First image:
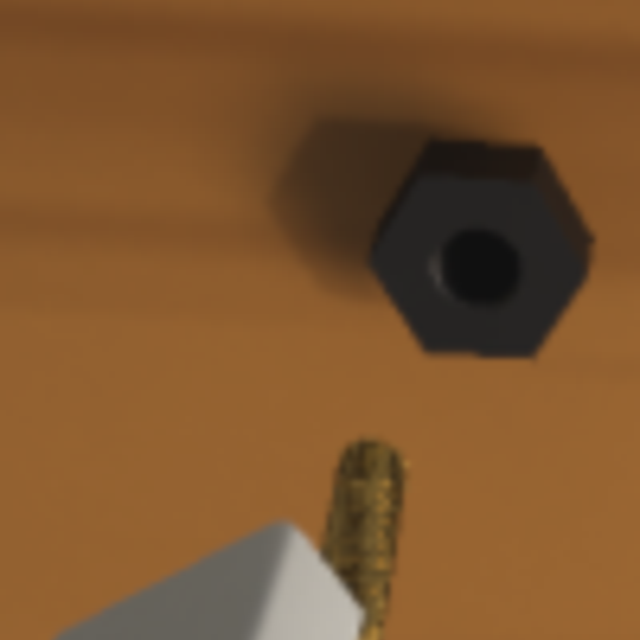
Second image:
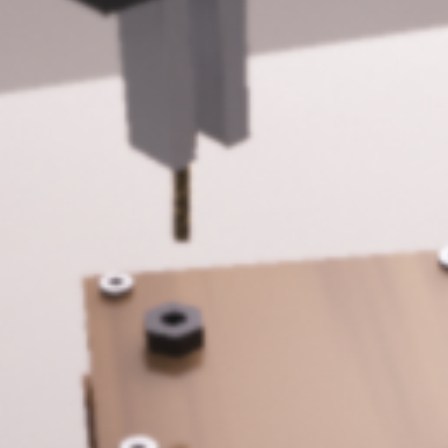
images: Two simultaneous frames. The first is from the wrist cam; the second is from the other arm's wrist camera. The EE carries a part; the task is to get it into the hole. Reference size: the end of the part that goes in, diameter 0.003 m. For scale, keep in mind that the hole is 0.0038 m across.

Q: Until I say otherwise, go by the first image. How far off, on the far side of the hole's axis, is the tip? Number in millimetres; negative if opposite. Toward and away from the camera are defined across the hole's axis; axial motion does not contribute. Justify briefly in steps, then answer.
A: The first image: tip at (373, 466), hole at (477, 270)
The second image: tip at (182, 239), hole at (173, 318)
Let g be the gap along the axis, d the offset away from the first image's camera, and s the offset to the right in the first image
s ≈ -2.5 mm
In the first image it looks 9.0 mm out along the axis: 0.44 g + 0.9 d + 0.02 s = 9.0
In the second image it looks 11.9 mm out along the axis: 0.85 g - 0.08 d + 0.53 s = 11.9
Solving: g = 15.8 mm, d = 2.3 mm
=> 2.3
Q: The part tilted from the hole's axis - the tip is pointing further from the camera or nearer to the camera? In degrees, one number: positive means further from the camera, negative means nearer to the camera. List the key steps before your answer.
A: If it were straight, the part would be seen about 31° from end-on
It's seen about 33° from end-on
Its rear end leans 33 - 31 = 2° further from the camera, so its tip points nearer to the camera
=> -2
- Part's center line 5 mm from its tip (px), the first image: (361, 532)
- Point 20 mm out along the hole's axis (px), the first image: (431, 486)
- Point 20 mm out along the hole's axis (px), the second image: (167, 206)
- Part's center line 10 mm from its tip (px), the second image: (181, 178)
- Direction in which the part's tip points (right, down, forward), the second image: [-0.04, 0.80, 0.59]
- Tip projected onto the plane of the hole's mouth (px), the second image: (186, 327)
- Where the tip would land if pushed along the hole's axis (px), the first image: (416, 299)
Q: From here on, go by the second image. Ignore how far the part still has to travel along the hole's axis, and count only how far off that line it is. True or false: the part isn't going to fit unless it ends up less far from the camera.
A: False
